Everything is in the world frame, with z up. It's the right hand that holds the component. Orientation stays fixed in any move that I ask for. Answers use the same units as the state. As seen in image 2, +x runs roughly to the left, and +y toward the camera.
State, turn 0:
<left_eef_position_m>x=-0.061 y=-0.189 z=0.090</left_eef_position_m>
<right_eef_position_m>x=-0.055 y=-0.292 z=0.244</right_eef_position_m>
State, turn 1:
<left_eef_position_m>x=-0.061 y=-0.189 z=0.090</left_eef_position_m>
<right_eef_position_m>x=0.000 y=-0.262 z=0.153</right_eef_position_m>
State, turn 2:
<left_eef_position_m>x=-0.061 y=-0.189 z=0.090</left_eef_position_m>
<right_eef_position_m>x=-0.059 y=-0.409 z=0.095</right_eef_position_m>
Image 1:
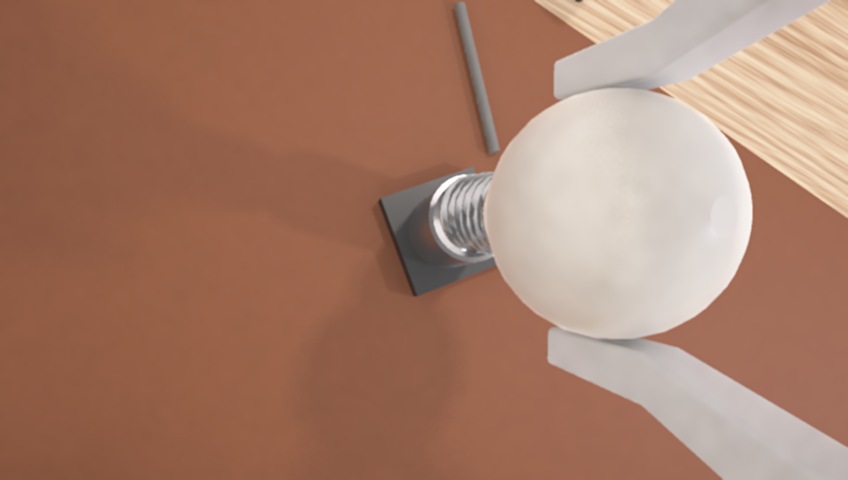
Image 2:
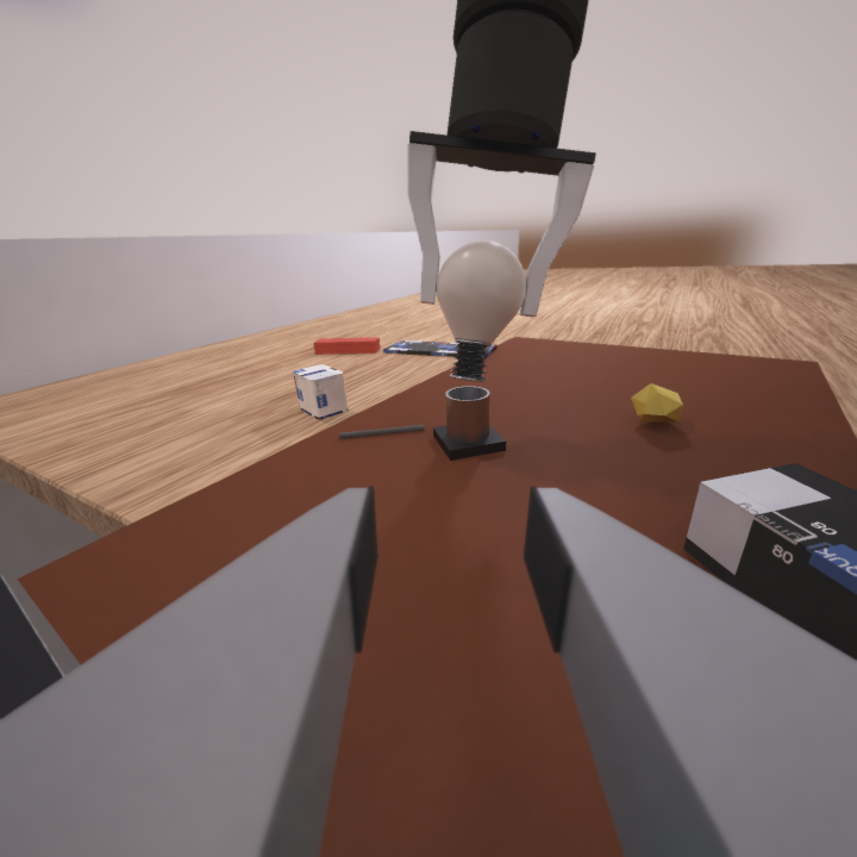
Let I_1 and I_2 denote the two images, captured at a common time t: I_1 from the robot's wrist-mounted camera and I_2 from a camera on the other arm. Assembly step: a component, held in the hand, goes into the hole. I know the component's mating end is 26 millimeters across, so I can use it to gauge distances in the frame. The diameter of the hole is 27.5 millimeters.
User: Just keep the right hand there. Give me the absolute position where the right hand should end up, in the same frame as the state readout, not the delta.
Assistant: x=-0.059 y=-0.409 z=0.095
